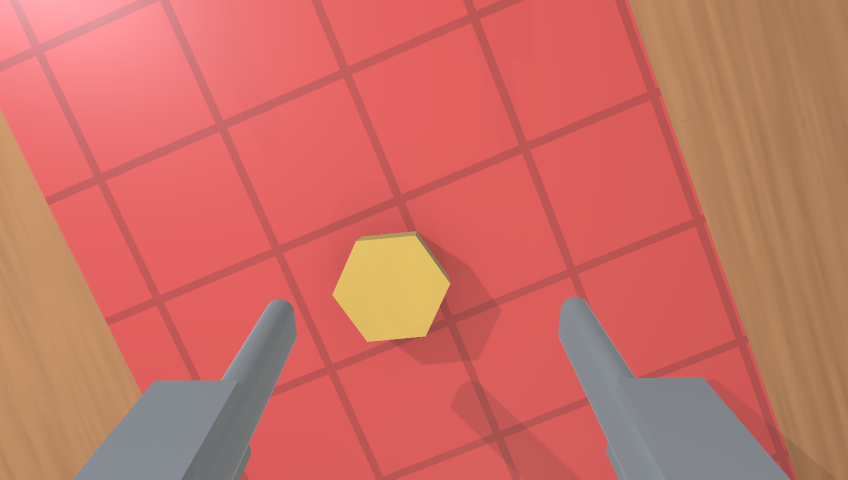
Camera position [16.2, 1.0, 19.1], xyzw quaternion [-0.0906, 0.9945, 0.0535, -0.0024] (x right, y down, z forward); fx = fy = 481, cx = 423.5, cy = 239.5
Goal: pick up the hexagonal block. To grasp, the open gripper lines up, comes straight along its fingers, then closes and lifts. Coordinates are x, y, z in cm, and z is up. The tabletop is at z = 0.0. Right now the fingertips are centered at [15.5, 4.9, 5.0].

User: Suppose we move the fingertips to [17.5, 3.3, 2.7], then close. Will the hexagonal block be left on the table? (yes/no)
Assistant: yes
